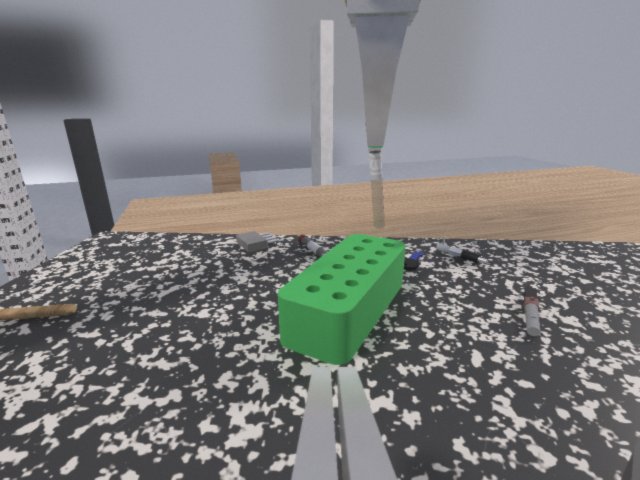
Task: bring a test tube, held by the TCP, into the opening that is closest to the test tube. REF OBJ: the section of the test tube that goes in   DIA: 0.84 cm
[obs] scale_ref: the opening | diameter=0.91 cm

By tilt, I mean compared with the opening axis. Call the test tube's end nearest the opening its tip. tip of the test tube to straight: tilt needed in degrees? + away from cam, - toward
-5°
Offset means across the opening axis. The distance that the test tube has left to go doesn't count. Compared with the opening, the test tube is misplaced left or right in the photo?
Left
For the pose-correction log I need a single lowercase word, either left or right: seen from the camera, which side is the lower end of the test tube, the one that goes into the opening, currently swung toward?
right
